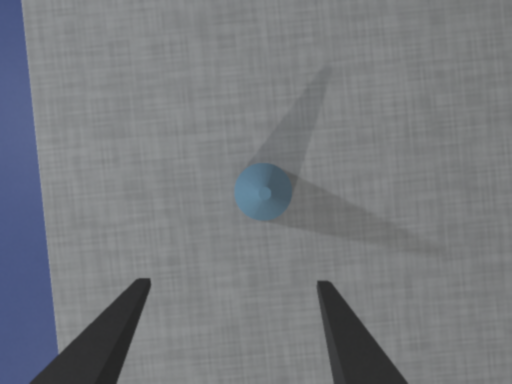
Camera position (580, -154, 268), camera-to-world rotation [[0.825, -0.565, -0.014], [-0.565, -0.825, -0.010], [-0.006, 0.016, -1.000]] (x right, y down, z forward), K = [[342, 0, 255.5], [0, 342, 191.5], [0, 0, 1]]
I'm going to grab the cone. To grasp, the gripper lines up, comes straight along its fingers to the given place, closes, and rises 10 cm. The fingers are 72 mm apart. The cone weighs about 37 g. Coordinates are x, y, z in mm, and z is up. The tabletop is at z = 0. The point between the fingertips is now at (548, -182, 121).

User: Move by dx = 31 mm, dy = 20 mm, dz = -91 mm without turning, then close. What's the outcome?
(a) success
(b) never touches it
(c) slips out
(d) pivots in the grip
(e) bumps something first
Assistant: a

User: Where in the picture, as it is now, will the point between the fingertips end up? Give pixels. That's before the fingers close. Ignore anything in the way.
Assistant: (263, 197)

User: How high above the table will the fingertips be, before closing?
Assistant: 30 mm

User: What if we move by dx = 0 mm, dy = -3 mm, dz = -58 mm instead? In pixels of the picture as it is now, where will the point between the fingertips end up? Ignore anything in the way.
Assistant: (243, 260)

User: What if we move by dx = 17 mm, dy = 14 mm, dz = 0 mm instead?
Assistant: (247, 233)

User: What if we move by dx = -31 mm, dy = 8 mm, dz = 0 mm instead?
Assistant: (163, 306)
